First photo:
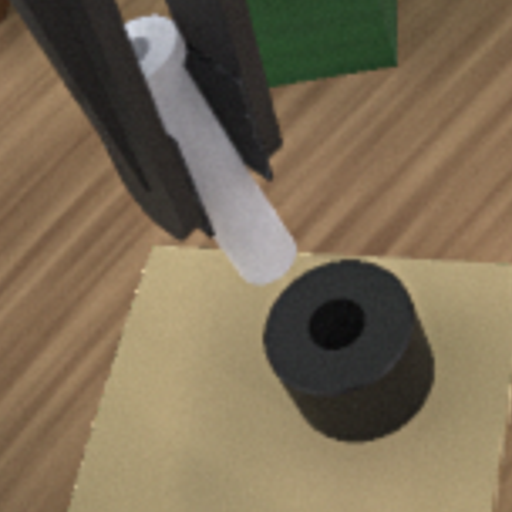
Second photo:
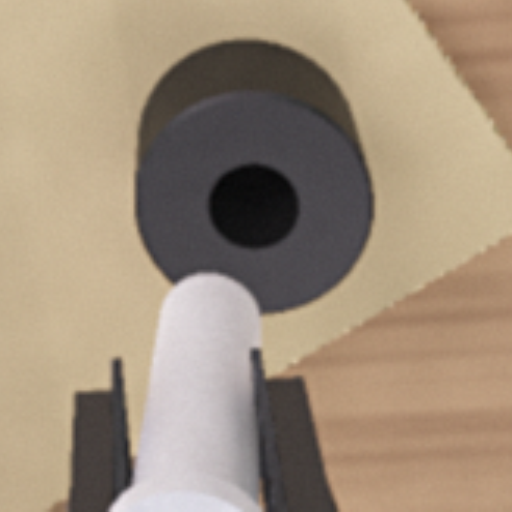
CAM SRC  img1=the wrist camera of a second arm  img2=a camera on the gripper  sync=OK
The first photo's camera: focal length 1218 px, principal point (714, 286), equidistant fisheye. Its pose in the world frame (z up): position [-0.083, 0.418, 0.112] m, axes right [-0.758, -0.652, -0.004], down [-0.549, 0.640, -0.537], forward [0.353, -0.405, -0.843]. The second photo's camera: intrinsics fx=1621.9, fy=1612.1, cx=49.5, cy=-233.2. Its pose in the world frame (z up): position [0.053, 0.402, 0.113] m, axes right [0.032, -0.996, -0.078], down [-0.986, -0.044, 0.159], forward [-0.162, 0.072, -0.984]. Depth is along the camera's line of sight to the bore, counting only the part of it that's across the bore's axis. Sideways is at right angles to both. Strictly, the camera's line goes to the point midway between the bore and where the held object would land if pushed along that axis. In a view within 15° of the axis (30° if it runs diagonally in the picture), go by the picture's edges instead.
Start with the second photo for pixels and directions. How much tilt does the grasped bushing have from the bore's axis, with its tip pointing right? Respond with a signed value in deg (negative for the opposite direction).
3

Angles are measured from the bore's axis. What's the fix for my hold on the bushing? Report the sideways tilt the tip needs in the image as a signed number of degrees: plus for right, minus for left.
-3°

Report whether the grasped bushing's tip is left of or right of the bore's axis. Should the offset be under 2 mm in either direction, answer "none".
left

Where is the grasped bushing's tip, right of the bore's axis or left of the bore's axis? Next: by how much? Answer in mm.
left, 3.8 mm

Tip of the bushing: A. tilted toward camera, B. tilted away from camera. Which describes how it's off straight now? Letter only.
B

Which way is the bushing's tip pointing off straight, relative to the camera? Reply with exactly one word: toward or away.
away
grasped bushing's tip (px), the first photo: (267, 257)
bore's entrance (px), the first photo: (336, 323)
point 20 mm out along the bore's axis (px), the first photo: (289, 227)
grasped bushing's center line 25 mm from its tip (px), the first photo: (163, 103)
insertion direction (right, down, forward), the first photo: [0.00, 0.54, 0.84]
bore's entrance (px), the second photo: (253, 206)
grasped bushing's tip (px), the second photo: (210, 322)
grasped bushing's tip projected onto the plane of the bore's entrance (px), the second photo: (205, 206)
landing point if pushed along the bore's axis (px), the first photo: (314, 345)

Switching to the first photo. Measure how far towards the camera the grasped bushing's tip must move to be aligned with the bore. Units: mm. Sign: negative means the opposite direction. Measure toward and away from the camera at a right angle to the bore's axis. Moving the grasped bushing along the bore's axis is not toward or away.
-1.2

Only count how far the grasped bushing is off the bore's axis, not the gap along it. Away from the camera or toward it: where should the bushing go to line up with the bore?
Away from it
